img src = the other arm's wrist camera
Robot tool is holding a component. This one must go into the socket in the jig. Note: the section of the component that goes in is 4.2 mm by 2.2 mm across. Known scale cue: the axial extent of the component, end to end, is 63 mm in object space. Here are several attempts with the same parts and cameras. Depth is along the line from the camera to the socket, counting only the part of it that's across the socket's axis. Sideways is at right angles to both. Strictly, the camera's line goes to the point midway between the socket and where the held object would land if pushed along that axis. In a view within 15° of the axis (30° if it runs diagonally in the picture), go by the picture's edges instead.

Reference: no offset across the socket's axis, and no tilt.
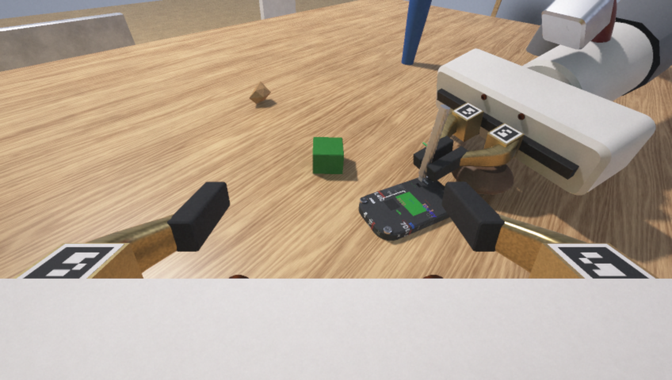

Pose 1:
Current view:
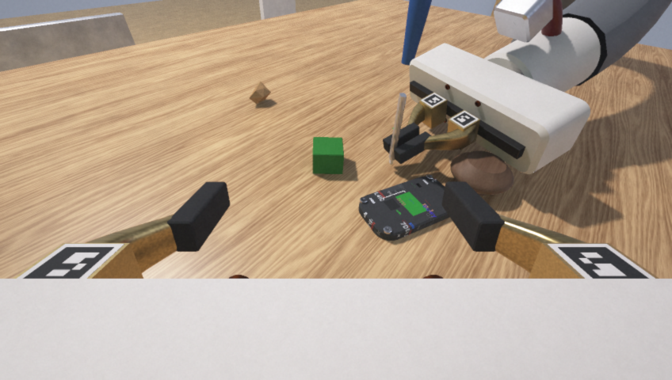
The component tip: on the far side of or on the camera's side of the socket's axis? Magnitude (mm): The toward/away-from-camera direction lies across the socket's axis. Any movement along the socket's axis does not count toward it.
19 mm to the far side
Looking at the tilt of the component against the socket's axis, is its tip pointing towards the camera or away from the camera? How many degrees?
2° away

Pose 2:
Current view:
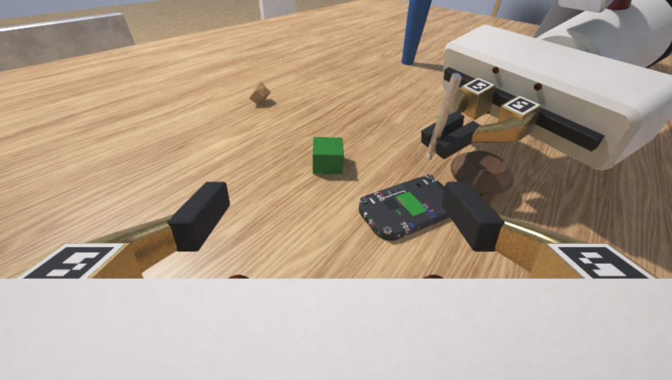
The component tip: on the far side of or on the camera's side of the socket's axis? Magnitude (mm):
1 mm to the far side
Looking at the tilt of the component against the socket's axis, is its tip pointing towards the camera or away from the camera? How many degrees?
4° away

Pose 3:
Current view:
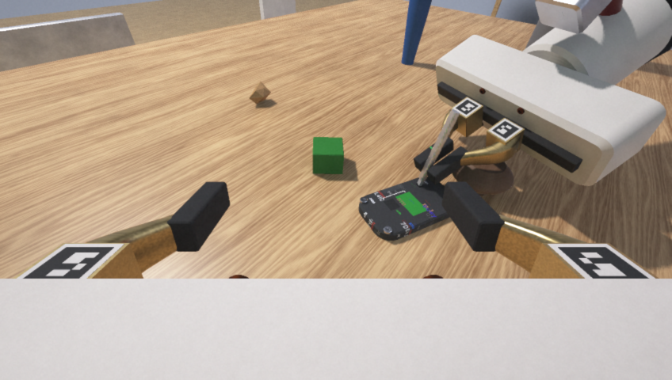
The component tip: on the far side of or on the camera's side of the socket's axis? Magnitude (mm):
0 mm
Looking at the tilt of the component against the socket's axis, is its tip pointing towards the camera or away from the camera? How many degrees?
9° towards

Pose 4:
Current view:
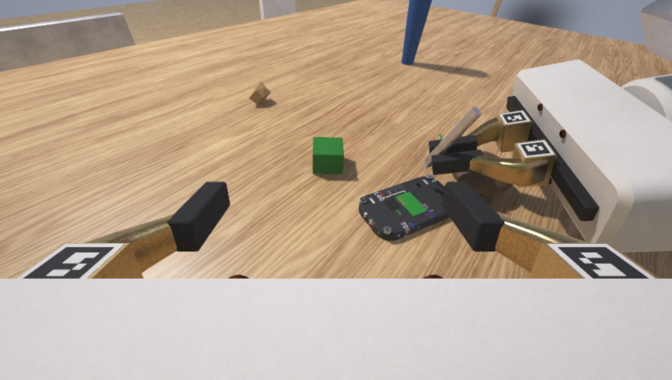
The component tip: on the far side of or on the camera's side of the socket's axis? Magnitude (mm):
2 mm to the far side
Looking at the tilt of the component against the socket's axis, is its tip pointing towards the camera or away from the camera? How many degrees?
14° away
